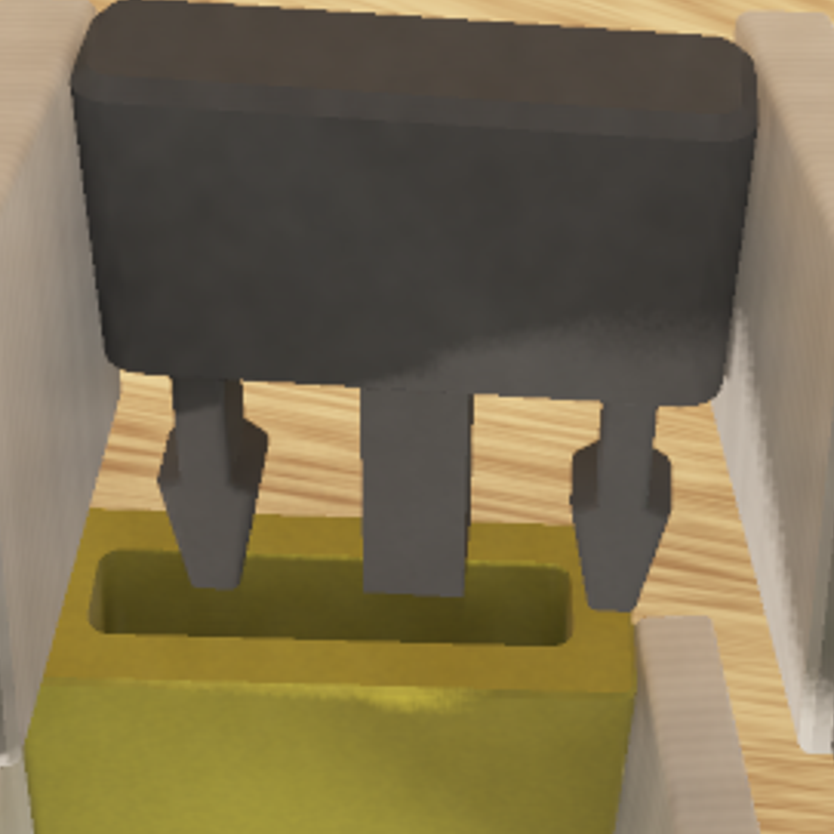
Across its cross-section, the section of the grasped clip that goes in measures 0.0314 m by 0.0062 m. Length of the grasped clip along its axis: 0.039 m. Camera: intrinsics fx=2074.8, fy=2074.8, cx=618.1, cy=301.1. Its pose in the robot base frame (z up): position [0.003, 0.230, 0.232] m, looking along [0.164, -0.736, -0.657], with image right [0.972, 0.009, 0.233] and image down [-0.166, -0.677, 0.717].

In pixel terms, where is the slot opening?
[335, 597]
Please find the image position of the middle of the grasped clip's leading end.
[417, 563]
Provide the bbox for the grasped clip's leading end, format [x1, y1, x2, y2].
[188, 514, 637, 612]
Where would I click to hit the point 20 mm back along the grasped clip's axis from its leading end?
[419, 331]
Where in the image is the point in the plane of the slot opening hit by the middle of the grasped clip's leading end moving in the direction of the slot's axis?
[412, 662]
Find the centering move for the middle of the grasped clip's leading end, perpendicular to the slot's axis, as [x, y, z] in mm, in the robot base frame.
[-4.3, -0.2, -6.6]
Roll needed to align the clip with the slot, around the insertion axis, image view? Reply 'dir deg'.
ccw 4
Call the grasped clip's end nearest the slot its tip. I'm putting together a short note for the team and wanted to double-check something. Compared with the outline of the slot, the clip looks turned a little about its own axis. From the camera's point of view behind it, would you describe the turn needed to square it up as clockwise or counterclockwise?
Counterclockwise
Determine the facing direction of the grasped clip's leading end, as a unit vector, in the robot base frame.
[-0.08, -0.99, 0.10]
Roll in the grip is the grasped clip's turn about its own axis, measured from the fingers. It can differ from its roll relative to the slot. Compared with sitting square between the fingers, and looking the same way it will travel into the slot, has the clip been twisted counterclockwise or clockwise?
clockwise
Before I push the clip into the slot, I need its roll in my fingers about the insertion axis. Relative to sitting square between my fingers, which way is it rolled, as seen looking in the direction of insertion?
Clockwise
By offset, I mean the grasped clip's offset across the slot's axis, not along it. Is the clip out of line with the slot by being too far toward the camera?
Yes
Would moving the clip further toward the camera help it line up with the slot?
No
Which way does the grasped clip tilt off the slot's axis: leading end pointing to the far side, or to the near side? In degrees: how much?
1° to the far side
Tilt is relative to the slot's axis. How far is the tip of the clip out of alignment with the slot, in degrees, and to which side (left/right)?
2 degrees, right
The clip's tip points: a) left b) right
b
